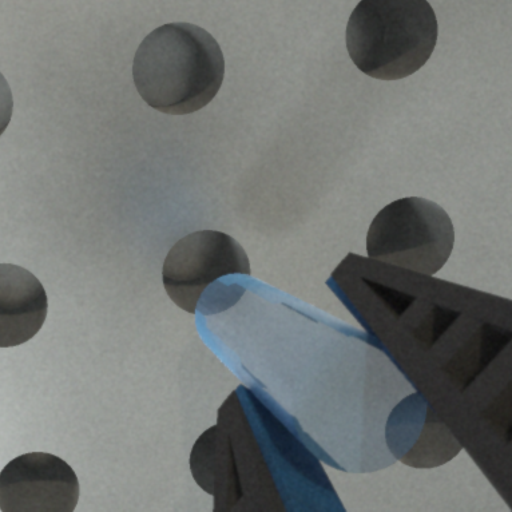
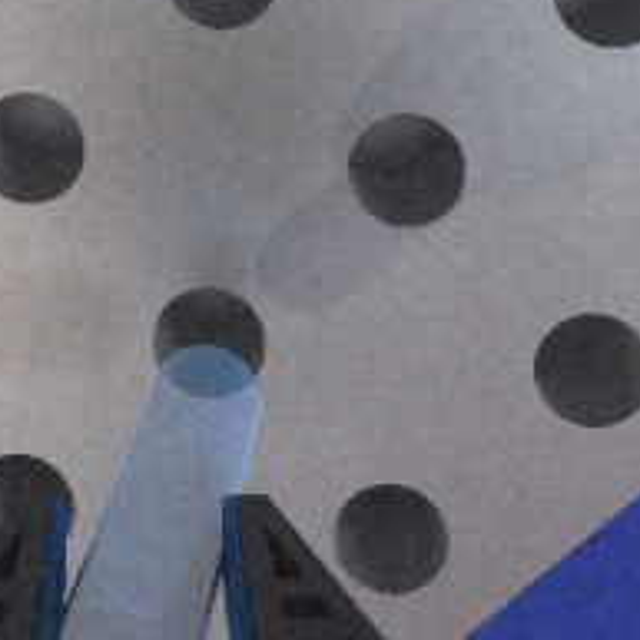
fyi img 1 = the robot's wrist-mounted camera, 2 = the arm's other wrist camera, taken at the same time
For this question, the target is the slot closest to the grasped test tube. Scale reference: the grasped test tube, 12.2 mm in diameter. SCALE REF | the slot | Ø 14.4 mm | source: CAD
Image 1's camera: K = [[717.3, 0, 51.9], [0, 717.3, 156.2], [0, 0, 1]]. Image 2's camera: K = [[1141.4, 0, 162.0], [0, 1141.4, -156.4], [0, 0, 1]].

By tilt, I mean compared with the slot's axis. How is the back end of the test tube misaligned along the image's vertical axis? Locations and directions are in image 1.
Tilted up

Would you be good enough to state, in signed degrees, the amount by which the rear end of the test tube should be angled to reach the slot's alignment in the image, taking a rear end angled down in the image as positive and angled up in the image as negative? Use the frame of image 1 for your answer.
+9.6°

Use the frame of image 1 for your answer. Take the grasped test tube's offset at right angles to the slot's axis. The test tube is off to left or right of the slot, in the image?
Right

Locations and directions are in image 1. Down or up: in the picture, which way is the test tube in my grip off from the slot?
down
